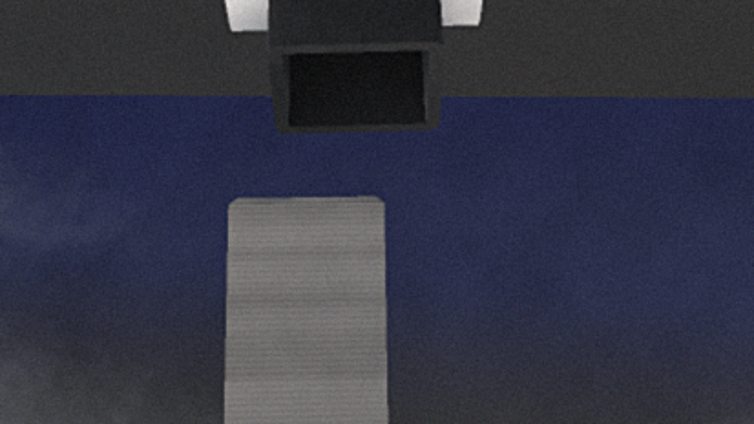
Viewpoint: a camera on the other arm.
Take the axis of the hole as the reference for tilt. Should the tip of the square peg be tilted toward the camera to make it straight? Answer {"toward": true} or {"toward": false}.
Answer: {"toward": false}
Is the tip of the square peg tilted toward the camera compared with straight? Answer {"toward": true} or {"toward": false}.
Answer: {"toward": true}
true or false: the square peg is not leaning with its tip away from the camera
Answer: true
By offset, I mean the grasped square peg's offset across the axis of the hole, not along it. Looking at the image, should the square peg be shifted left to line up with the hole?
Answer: No
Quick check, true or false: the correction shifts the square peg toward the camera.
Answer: False
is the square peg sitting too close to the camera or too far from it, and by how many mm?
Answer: too close to the camera, 2 mm
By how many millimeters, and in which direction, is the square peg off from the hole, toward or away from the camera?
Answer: 2 mm toward the camera
